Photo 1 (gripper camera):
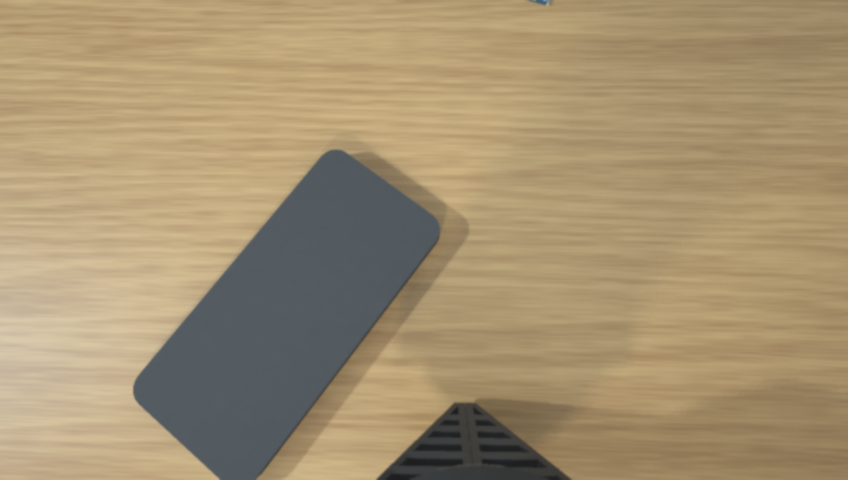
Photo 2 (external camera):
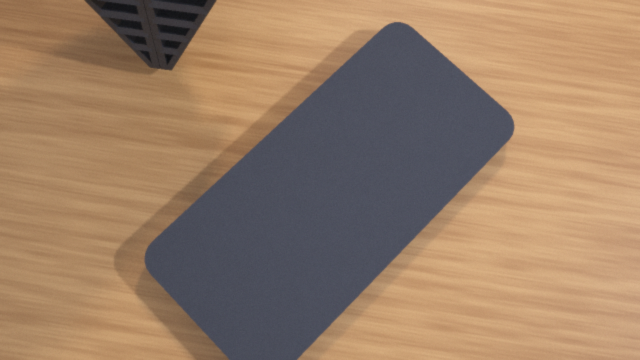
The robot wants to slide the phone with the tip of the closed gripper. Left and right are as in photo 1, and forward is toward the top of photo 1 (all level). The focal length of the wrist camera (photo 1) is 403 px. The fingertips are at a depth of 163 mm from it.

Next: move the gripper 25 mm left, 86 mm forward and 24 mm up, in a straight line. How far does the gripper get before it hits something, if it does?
All the way
